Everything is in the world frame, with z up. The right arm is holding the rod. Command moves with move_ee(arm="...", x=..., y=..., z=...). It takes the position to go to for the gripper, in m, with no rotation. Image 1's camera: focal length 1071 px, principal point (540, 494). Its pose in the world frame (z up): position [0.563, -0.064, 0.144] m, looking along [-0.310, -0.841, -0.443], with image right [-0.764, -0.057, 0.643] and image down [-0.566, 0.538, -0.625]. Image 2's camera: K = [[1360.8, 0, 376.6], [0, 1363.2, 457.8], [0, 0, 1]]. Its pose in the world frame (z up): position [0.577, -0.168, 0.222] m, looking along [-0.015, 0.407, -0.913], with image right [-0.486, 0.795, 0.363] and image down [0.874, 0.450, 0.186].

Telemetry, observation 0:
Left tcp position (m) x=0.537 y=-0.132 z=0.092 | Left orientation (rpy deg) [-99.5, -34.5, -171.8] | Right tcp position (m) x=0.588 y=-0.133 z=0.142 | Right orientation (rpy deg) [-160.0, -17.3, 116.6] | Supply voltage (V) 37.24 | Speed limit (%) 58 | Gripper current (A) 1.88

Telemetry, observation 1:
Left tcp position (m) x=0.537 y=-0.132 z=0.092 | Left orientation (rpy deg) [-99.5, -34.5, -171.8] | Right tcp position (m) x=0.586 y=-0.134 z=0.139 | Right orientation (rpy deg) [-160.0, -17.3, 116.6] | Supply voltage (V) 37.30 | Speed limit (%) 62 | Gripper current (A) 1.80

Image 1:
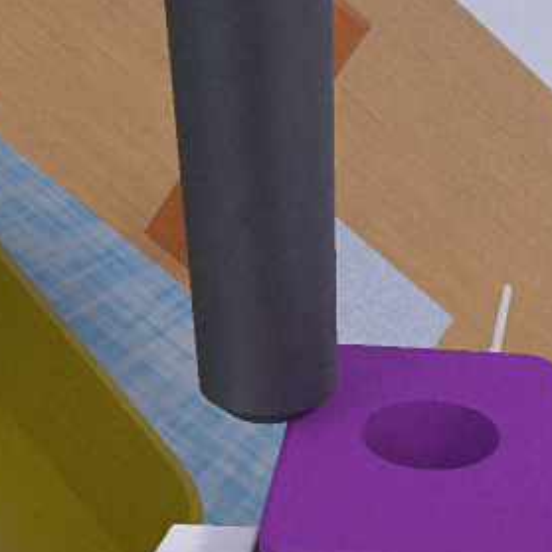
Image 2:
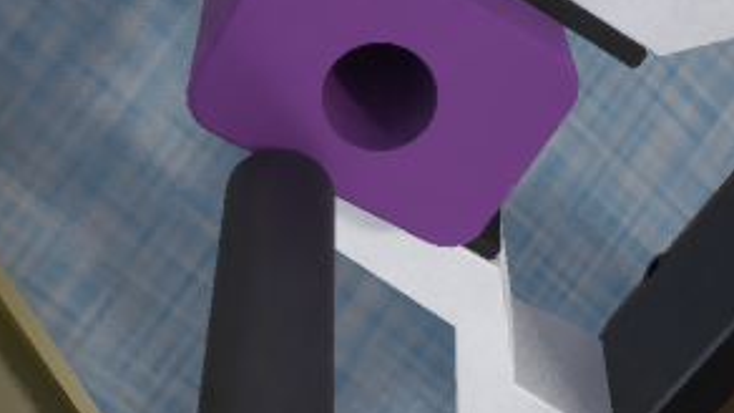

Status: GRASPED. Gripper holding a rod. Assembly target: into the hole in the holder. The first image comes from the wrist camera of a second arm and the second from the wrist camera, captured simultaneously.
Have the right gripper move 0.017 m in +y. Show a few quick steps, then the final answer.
Now at x=0.586 y=-0.134 z=0.139
Move by x=0.000 y=0.017 z=0.000
x: 0.586 + 0.000 = 0.586
y: -0.134 + 0.017 = -0.117
z: 0.139 + 0.000 = 0.139
=> move_ee(arm="right", x=0.586, y=-0.117, z=0.139)
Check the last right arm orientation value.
[-160.0, -17.3, 116.6]
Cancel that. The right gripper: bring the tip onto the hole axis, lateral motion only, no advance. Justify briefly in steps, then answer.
Now at x=0.586 y=-0.134 z=0.139
Move by x=-0.010 y=0.002 z=0.007
x: 0.586 - 0.010 = 0.576
y: -0.134 + 0.002 = -0.132
z: 0.139 + 0.007 = 0.146
=> move_ee(arm="right", x=0.576, y=-0.132, z=0.146)
